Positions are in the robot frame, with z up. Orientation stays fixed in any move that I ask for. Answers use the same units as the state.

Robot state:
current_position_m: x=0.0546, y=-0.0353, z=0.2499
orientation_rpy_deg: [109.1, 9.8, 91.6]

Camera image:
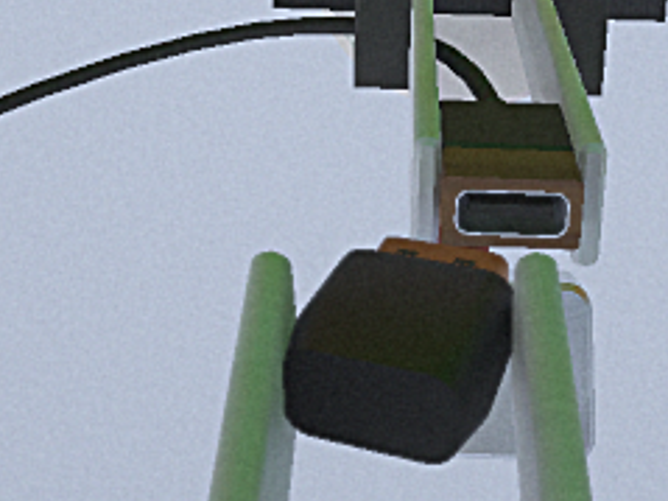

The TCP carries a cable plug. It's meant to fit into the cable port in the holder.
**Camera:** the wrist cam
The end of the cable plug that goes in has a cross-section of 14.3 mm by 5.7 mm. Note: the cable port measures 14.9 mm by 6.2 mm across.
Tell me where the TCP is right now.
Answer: x=0.0546, y=-0.0353, z=0.2499
